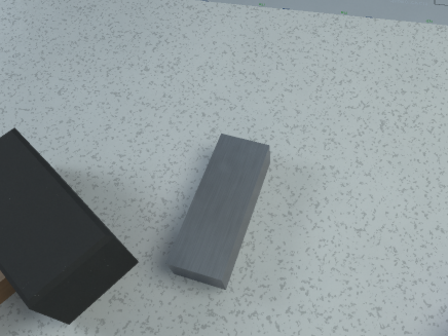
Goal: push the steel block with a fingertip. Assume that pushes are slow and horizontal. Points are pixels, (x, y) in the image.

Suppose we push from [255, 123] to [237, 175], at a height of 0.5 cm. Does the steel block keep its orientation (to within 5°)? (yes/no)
yes
